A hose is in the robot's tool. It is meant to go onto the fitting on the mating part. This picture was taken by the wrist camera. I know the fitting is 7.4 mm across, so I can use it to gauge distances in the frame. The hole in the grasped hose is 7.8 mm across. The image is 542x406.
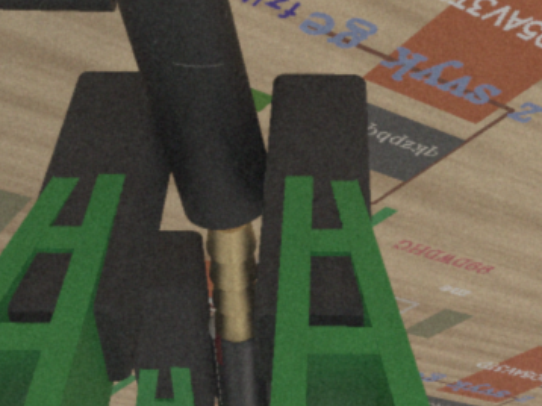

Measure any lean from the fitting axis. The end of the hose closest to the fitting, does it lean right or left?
It leans right.
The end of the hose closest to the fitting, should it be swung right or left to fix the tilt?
It should be swung left.
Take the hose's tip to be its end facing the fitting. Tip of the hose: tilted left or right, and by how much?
Right by 9°
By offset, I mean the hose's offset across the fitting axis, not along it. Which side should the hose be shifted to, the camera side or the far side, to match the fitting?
The far side, 12.2 mm.
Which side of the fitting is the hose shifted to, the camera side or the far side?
The camera side, 12.2 mm.
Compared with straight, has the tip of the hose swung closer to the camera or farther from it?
closer
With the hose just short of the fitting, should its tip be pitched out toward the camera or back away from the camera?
Back away from the camera
